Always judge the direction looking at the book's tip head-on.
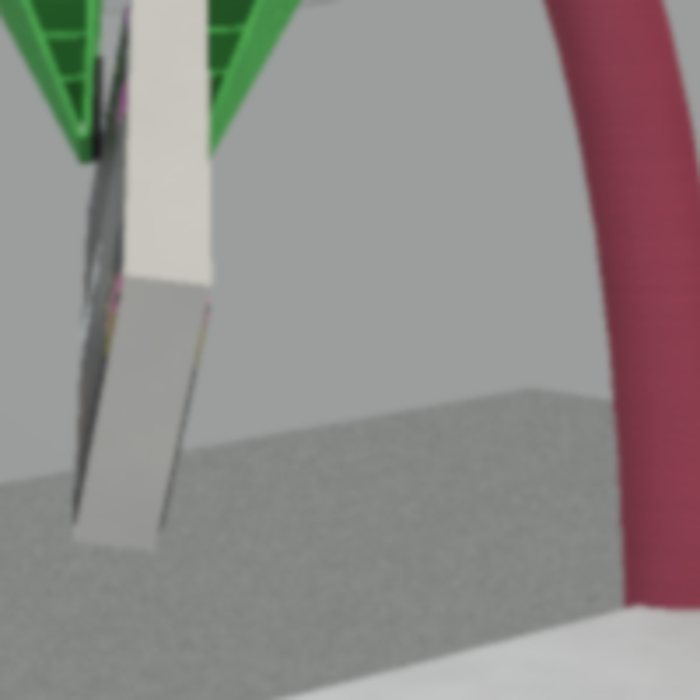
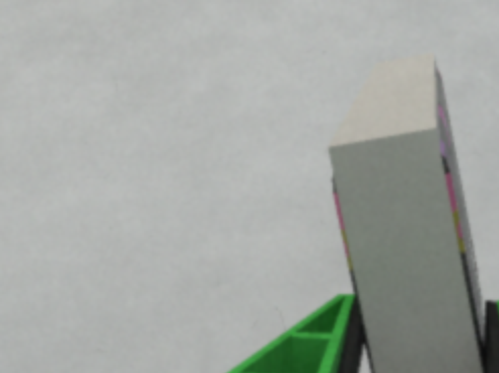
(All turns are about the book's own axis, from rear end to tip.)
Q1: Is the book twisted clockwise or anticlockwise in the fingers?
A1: Clockwise
